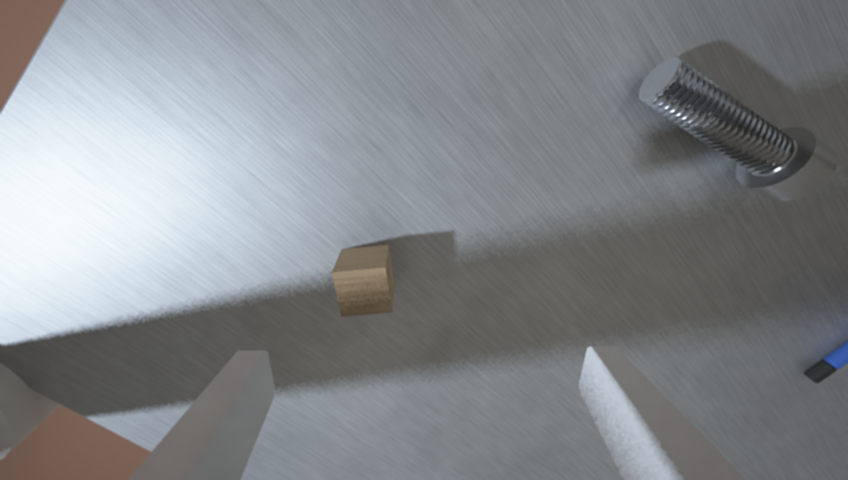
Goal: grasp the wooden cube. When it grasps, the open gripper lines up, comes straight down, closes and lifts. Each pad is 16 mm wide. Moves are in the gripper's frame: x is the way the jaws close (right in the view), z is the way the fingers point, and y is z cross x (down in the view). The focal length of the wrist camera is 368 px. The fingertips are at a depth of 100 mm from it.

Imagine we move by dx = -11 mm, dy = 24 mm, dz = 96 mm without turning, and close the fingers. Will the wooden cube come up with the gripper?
Yes

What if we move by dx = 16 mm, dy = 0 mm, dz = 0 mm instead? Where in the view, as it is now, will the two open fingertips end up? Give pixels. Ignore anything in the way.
(330, 369) and (639, 365)

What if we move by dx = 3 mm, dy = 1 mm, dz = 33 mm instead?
(313, 303) and (551, 301)

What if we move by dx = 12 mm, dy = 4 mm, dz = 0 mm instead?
(317, 380) and (622, 376)

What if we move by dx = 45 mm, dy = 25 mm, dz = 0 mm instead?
(435, 432) and (713, 427)

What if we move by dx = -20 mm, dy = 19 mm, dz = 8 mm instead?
(224, 399) and (498, 395)

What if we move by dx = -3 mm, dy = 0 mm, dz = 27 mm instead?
(291, 312) and (542, 310)

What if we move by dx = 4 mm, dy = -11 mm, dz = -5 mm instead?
(273, 348) and (614, 344)
